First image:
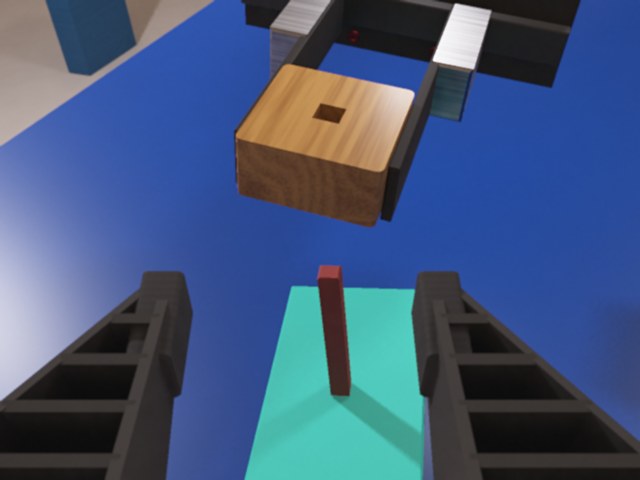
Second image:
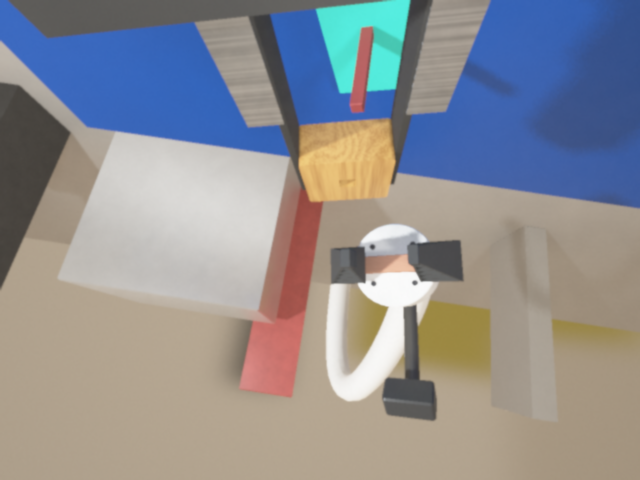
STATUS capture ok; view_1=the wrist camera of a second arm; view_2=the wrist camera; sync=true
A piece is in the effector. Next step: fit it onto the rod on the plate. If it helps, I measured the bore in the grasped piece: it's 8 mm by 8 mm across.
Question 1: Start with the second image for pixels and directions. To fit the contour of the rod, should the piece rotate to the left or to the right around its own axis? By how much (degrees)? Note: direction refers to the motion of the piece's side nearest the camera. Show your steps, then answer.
Across its leading end, its midline runs from (304, 149) to (387, 143)
Matched to the rod, that would run from (306, 152) to (387, 139)
So it's rolled about 10° to the right
Answer: 10 degrees left
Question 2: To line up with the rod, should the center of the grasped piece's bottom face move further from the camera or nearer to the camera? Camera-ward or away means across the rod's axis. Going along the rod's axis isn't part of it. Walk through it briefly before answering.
The second image: leading end at (345, 146), rod at (356, 108)
The first image: leading end at (325, 169), rod at (329, 271)
Let g be the gap along the axis, d the offset away from the second image's camera, and s the offset to the right in the second image
s ≈ -3.1 mm
In the second image it looks 17.9 mm out along the axis: 0.77 g + 0.64 d + 0.01 s = 17.9
In the first image it looks 31.2 mm out along the axis: 0.76 g - 0.58 d - 0.29 s = 31.2
Solving: g = 31.9 mm, d = -10.4 mm
Answer: Further
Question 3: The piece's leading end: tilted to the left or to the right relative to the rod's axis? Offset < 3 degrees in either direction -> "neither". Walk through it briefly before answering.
Leading end at (345, 146)
20 mm back along its center line: (347, 182)
If it were straight, that would be at (340, 181)
The difference has a component of 7.1 px to the right
At about 2.07 px/mm, that's 7.1 / 2.07 = 3.4 mm
Its tail end leans asin(3.4 / 20) = 10° that way, so its leading end points to the left
Answer: Left
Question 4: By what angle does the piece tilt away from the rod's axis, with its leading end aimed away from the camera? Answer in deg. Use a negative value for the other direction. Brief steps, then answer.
Leading end at (345, 146)
20 mm back along its center line: (347, 182)
If it were straight, that would be at (340, 181)
The difference has a component of 0.9 px further from the camera
At about 0.99 px/mm, that's 0.9 / 0.99 = 0.9 mm
Its tail end leans asin(0.9 / 20) = 3° that way, so its leading end points nearer to the camera
Answer: -3
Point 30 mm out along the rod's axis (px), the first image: (321, 194)
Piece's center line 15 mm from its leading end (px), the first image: (328, 128)
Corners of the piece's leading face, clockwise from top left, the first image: (283, 117), (405, 146), (374, 229), (235, 194)
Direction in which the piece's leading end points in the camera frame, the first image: [-0.06, 0.71, 0.70]
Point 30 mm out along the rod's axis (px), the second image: (350, 155)
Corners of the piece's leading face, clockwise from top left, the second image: (298, 124), (391, 117), (384, 163), (309, 168)
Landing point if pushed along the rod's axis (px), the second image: (353, 94)
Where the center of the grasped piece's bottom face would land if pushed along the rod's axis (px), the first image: (332, 250)
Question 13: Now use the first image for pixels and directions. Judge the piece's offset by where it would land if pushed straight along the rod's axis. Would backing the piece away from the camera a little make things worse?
Yes
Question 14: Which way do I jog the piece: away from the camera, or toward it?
toward
